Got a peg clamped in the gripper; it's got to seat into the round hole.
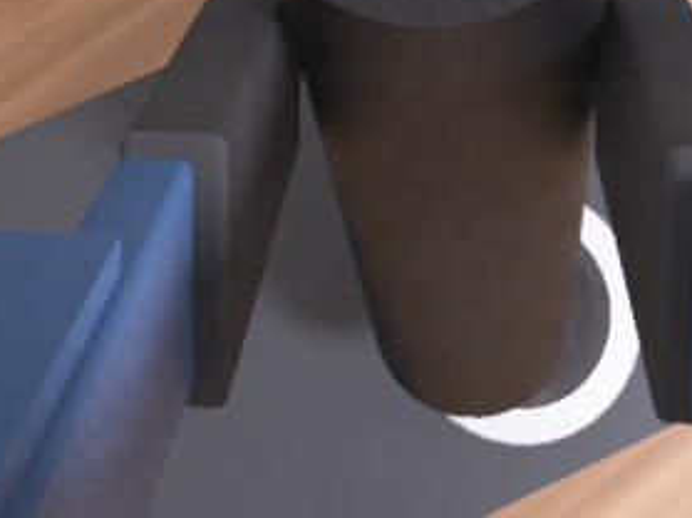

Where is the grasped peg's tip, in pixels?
(472, 311)

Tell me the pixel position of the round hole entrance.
(520, 310)

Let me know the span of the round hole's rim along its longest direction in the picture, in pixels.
195

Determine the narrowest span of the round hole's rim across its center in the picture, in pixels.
180

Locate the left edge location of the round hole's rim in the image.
(429, 309)

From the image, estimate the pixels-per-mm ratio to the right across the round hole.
6.8

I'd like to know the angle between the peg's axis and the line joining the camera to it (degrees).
17

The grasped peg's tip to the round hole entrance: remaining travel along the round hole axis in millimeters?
Hard to tell from nearly end-on: roughly 15 to 38 mm. A side view would settle it.

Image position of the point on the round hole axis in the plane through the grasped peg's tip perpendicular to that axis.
(526, 315)

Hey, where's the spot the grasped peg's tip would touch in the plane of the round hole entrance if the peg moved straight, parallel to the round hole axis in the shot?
(472, 306)

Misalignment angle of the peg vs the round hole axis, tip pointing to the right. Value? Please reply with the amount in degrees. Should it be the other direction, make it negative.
1

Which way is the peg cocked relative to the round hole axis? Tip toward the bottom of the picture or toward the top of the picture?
down

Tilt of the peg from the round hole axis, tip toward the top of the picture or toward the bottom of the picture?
down

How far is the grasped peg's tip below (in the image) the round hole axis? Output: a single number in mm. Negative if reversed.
-0.5

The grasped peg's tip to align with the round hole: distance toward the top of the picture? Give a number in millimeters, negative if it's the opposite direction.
-0.5
